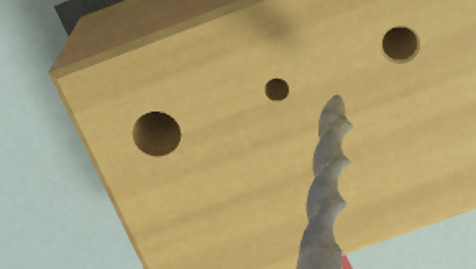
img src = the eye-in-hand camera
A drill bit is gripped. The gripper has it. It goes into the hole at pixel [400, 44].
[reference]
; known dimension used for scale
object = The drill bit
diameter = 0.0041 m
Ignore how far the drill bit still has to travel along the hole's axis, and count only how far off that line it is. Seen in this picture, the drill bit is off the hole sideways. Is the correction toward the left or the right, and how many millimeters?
Toward the right, 8.6 mm
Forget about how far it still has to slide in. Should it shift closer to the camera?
Yes
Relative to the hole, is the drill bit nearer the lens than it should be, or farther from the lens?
Farther
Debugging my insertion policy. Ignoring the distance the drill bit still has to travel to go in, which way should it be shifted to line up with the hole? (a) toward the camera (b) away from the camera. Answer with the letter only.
a
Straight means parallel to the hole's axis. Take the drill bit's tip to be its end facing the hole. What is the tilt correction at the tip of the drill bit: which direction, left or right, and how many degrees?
Left, 3.5°
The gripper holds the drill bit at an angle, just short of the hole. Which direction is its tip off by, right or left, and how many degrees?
Right, 3.5 degrees
